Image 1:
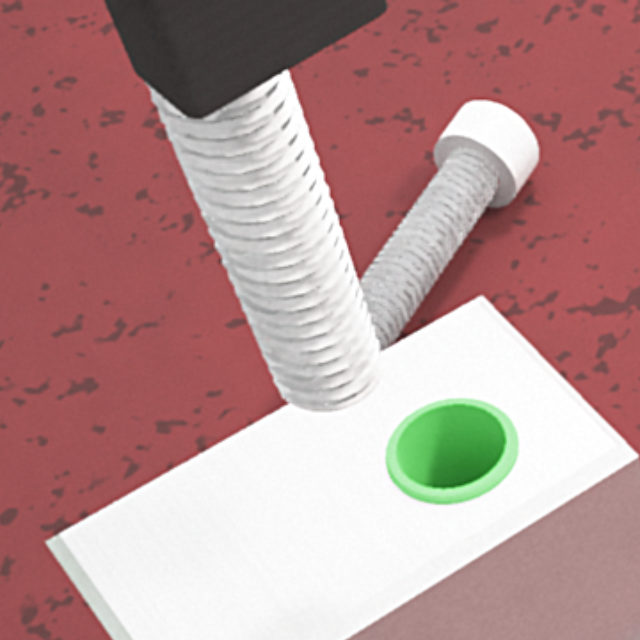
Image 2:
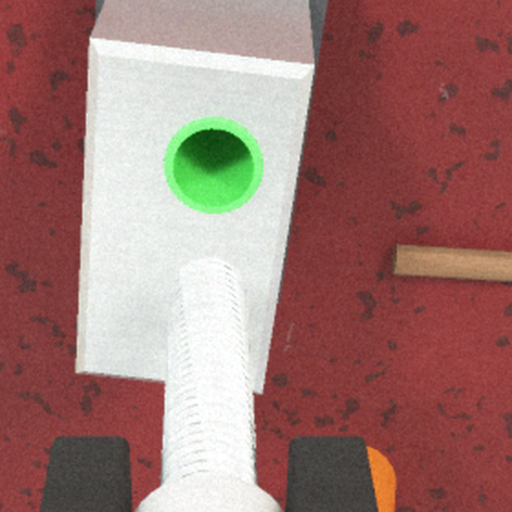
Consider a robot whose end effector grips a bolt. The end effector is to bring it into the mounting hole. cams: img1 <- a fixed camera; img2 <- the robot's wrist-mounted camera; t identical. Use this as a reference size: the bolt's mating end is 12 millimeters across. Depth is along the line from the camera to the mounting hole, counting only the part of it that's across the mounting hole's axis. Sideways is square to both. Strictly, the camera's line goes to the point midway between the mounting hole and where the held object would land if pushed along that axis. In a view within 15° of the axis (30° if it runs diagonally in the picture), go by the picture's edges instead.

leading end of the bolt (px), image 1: [330, 373]
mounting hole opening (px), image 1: [451, 445]
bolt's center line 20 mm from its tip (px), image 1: [280, 240]
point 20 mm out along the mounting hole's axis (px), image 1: [412, 332]
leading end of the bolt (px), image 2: [209, 289]
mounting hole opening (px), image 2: [213, 168]
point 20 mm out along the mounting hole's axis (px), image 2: [208, 219]
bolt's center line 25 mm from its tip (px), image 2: [209, 374]
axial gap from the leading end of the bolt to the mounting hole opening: 22.1 mm
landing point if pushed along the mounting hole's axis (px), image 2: [214, 228]
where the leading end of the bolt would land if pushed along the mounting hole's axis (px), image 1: [381, 497]
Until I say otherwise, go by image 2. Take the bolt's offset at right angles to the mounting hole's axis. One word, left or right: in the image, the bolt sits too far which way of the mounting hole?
right
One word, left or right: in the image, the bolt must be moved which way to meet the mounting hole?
left
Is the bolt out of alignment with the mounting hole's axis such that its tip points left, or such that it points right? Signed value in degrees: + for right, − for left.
-2
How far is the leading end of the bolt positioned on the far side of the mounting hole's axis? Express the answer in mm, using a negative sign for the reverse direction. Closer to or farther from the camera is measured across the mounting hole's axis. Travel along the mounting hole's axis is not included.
+10.7
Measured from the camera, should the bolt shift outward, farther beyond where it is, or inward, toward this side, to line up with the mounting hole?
Inward
